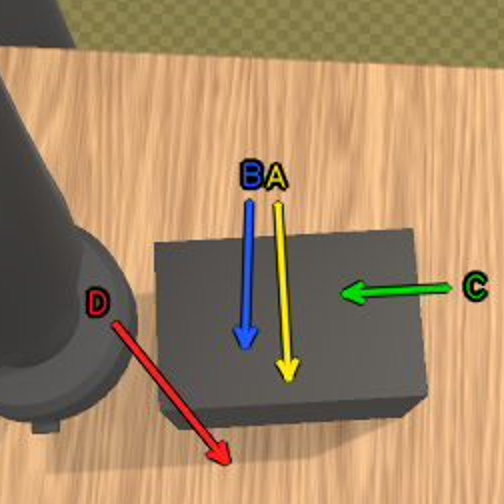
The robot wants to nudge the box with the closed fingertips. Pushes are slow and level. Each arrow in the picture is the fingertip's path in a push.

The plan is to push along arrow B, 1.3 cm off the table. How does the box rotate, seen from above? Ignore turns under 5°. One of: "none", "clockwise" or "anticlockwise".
anticlockwise

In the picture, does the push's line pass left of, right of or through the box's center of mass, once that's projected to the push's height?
Left of it
